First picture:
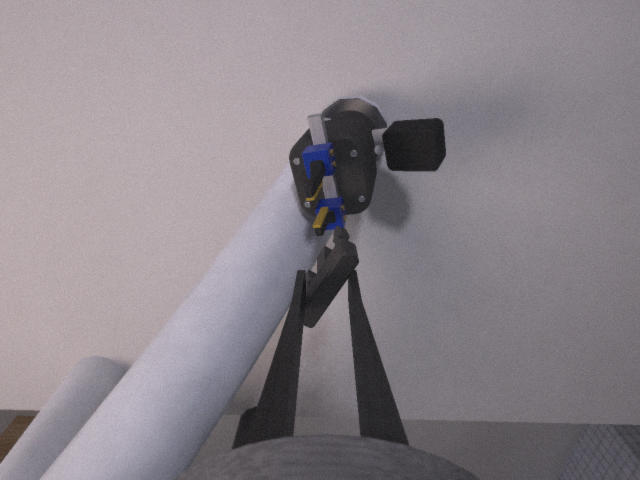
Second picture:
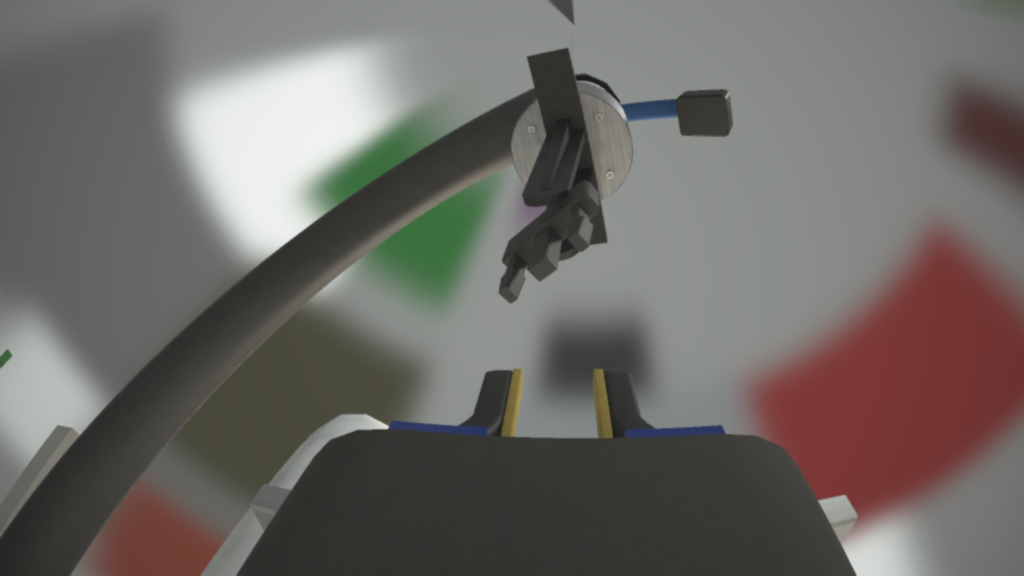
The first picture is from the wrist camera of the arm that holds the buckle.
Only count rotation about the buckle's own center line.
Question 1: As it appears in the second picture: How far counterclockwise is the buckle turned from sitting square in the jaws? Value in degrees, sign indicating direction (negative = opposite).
30.4
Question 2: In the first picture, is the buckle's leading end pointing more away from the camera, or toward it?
away
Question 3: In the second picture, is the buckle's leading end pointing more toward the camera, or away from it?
toward
